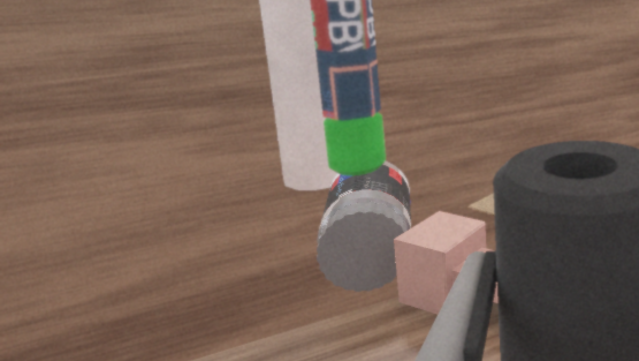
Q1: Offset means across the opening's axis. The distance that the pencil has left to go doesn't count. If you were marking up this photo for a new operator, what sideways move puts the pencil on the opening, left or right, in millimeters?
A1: Right, 37.5 mm

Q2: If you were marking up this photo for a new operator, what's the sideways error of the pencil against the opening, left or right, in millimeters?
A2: Left, 37.5 mm

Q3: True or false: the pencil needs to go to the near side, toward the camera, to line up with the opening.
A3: False
